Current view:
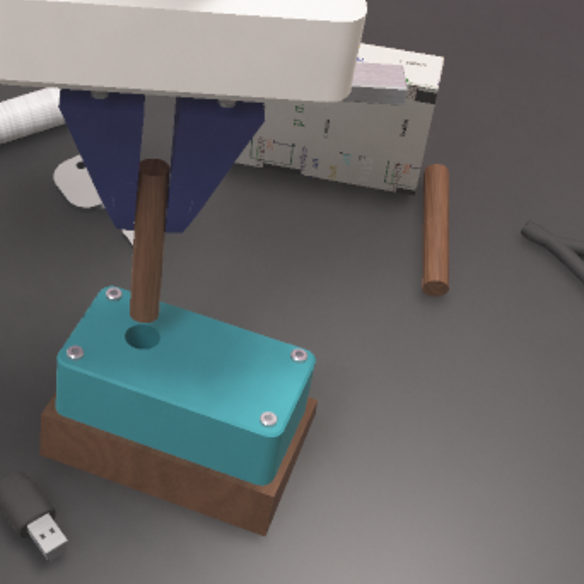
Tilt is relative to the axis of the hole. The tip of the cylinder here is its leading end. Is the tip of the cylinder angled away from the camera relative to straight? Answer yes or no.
no
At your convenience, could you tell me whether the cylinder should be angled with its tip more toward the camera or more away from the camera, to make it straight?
Away
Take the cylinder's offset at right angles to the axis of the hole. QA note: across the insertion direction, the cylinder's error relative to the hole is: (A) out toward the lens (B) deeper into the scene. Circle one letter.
B
